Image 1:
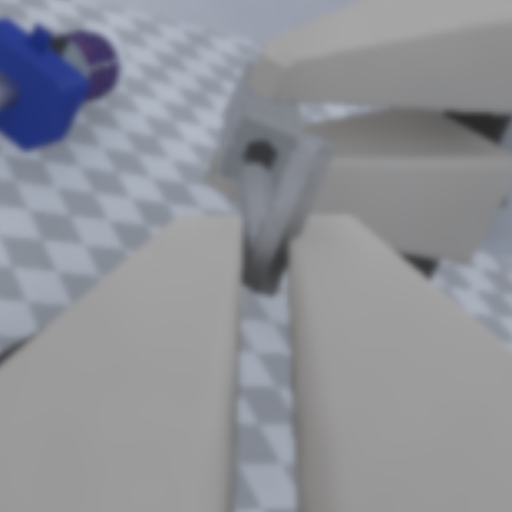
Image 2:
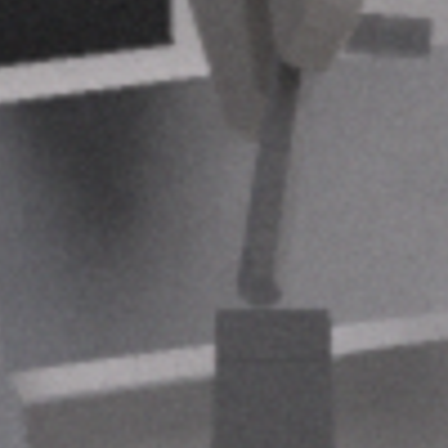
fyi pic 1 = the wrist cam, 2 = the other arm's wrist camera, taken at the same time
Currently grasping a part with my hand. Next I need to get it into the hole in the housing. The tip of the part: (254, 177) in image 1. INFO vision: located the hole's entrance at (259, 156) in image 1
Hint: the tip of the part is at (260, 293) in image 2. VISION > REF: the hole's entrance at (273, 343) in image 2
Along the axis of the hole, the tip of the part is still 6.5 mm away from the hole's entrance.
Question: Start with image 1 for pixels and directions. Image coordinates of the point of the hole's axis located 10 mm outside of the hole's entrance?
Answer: (259, 178)

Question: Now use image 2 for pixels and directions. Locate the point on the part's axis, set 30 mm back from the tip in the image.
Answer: (288, 93)

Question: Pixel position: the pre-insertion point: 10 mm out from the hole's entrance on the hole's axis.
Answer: (273, 265)

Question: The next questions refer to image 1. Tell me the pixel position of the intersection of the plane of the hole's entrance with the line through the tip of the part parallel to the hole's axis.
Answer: (254, 163)

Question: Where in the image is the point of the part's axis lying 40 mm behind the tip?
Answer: (264, 262)

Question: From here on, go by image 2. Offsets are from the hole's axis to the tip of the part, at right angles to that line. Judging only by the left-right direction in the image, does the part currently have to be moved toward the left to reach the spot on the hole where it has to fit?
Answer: No

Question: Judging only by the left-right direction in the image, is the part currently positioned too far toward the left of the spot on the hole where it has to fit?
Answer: Yes

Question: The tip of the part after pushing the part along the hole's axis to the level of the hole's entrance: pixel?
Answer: (259, 344)

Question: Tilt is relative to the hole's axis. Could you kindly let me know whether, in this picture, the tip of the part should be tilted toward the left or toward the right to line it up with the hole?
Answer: The tip should be tilted toward the right.
